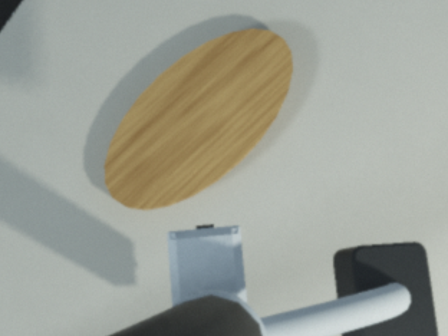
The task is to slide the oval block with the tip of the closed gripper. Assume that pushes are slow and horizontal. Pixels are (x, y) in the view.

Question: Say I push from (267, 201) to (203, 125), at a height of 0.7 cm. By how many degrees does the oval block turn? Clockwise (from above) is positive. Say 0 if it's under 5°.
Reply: 0
